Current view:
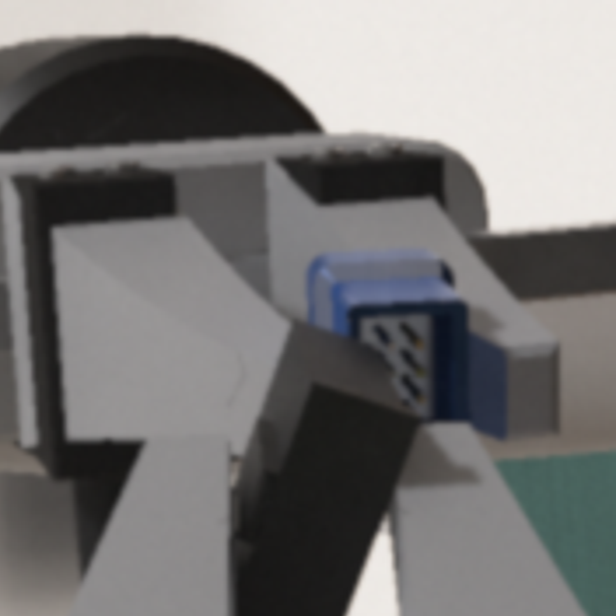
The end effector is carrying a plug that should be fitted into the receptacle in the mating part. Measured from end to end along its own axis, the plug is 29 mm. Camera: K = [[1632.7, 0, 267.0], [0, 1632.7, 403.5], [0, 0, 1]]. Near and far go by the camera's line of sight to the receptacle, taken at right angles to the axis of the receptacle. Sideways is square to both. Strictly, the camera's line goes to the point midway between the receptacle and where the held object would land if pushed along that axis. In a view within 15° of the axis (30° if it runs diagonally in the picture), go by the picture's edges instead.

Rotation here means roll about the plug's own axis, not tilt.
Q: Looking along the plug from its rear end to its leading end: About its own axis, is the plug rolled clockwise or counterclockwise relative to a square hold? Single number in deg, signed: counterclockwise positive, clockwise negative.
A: -22
